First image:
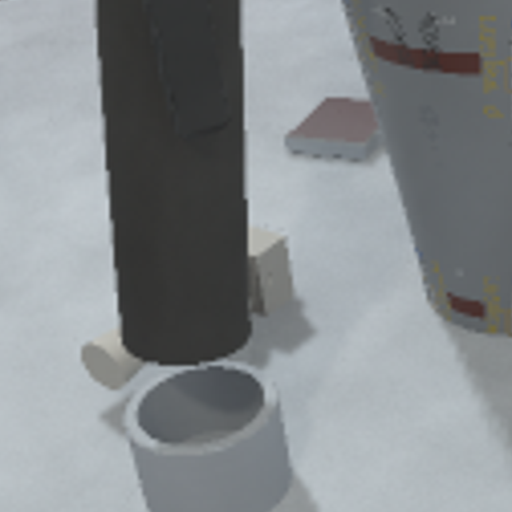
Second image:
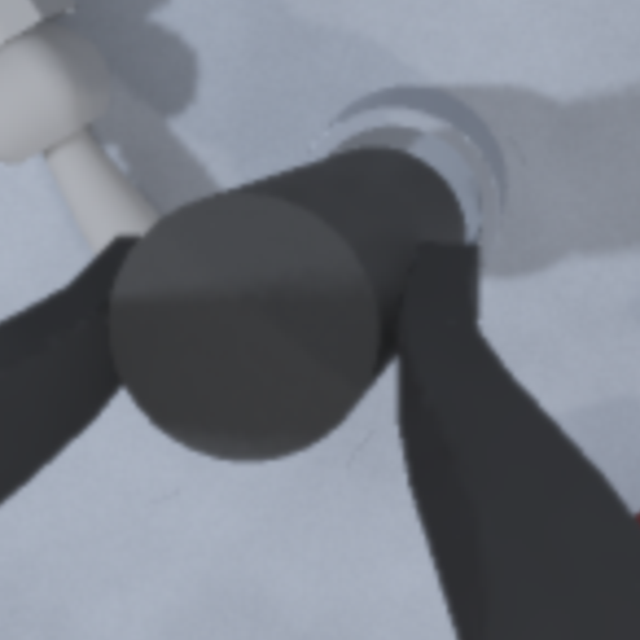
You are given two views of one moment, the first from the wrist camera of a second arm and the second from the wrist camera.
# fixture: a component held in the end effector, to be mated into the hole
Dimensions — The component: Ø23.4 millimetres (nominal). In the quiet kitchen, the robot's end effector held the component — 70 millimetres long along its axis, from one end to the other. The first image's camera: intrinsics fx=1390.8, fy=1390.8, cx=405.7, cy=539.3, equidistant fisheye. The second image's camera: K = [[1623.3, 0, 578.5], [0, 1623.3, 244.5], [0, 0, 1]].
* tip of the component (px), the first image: [186, 333]
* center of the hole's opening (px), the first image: [200, 404]
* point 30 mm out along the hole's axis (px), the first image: [170, 266]
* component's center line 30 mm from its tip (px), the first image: [176, 178]
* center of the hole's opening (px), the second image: [395, 212]
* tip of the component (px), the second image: [376, 237]
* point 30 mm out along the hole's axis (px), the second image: [367, 270]
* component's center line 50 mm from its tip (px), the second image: [292, 294]
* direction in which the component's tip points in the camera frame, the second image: [0.04, -0.12, 0.99]
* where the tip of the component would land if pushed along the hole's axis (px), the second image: [390, 209]
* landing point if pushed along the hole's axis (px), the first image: [201, 401]
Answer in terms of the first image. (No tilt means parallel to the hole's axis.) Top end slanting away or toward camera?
away
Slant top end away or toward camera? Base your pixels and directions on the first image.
toward
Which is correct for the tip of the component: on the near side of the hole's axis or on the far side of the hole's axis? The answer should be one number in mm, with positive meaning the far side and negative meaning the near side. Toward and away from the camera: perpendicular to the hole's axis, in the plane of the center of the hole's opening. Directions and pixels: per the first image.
1
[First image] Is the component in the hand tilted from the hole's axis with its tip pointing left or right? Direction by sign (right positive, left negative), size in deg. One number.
-7
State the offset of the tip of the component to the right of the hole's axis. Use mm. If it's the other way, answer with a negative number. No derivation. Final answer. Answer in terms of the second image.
-1
